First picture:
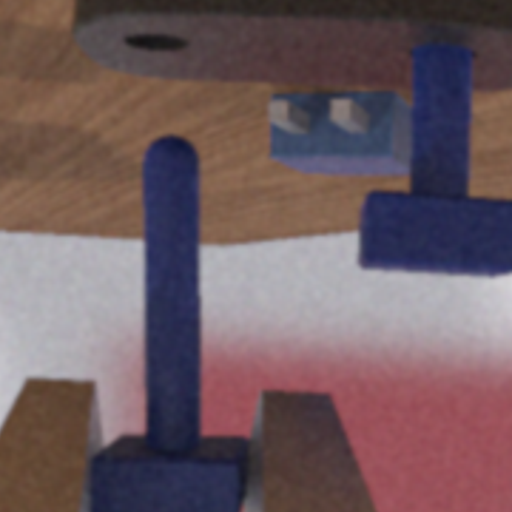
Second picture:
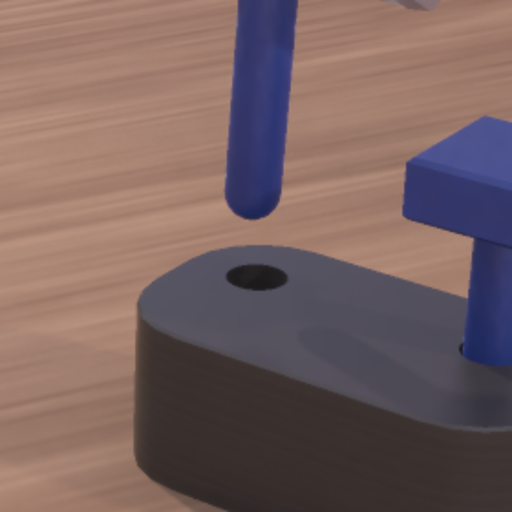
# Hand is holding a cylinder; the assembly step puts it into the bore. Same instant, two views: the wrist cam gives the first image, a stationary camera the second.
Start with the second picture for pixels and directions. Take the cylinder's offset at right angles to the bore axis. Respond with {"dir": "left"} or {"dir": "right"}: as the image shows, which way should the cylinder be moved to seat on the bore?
{"dir": "right"}
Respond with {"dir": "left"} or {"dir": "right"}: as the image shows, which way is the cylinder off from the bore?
{"dir": "left"}
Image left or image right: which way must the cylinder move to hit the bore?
Image right
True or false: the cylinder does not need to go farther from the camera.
False
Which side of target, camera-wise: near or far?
Near.
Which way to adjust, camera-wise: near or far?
Far.
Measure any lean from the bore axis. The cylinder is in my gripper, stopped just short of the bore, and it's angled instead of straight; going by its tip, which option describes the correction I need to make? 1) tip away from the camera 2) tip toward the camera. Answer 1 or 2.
2
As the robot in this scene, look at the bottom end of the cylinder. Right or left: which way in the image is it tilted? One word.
left
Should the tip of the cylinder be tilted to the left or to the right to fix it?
The tip should be tilted to the right.
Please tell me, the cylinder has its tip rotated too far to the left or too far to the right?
Too far to the left.
